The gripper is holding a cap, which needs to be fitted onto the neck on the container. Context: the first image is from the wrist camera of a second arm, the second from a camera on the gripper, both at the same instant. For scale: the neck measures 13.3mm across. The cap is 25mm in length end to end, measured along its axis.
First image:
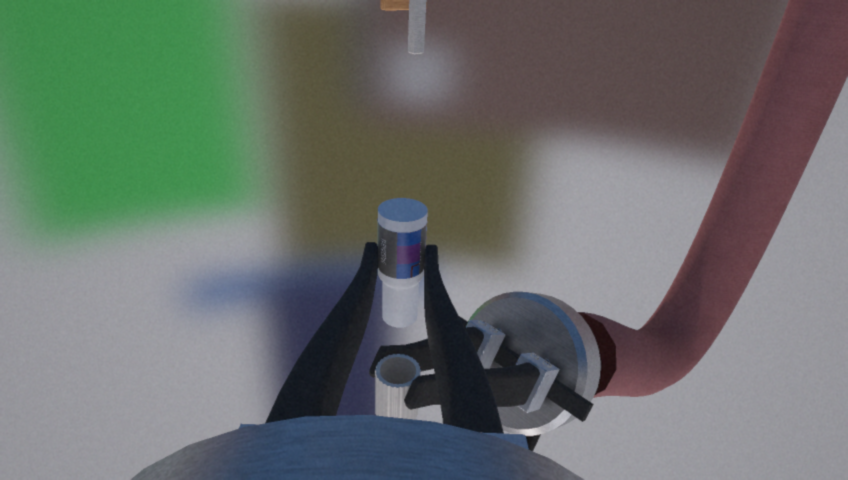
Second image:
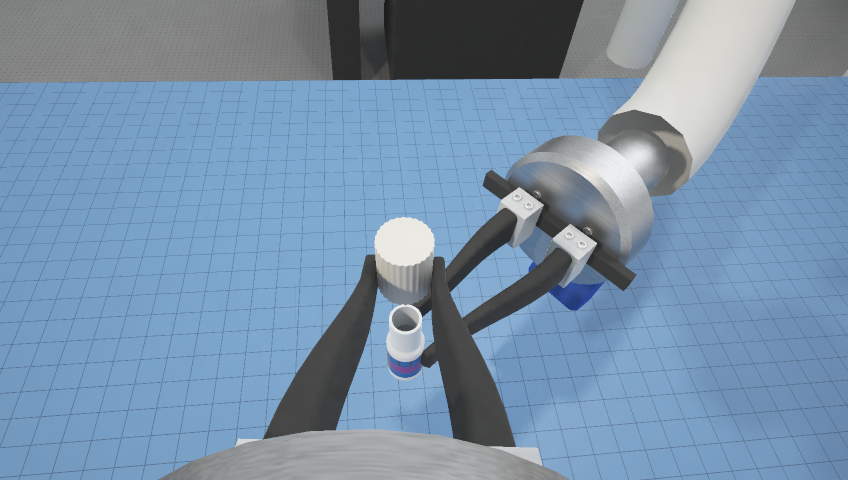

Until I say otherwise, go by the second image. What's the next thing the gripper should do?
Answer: It's lined up and straight, so slide it straight on.
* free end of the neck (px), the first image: (399, 316)
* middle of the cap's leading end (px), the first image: (398, 370)
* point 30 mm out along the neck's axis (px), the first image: (398, 372)
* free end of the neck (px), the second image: (405, 318)
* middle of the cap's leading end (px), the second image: (404, 281)
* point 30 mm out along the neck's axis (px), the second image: (405, 279)
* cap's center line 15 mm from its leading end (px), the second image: (404, 257)
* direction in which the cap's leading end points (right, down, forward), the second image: [-0.03, 0.58, 0.81]
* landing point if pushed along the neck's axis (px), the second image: (404, 319)
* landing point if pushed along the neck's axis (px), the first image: (399, 315)
